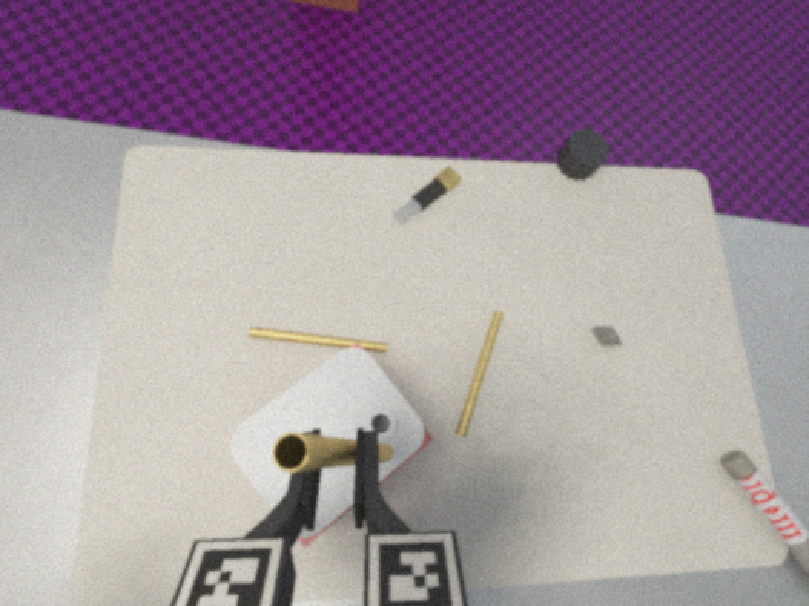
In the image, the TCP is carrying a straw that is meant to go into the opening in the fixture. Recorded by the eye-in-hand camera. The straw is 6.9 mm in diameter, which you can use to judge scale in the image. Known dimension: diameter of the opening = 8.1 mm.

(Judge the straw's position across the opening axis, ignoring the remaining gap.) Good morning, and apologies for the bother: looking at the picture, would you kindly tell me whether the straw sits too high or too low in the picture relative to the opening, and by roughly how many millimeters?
Too low, by 11.5 mm

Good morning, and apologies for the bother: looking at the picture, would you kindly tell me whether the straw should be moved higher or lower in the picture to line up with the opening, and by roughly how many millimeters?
Higher, by 11.5 mm

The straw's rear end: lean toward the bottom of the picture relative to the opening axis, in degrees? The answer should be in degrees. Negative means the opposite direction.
-1

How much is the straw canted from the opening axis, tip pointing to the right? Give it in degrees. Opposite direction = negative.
15

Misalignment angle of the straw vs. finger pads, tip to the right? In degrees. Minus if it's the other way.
11

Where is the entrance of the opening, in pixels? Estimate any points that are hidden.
[380, 423]

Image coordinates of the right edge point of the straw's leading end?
[393, 452]

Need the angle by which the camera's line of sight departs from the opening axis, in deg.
5°

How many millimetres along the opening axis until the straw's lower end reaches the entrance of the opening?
Can't tell exactly when looking along the axis: roughly 20 to 40 mm. A side view would settle it.

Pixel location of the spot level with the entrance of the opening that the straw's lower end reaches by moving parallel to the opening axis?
[380, 451]
